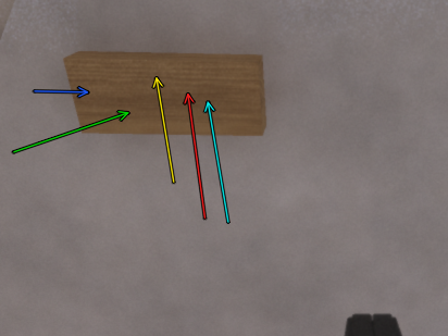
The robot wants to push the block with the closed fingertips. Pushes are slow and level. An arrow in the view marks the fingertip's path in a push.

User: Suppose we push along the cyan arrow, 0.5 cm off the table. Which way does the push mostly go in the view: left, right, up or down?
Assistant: up

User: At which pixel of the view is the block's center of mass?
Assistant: (171, 94)

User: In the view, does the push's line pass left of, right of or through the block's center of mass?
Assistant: Right of it

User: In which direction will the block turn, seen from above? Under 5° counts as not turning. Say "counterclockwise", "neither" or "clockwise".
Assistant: counterclockwise
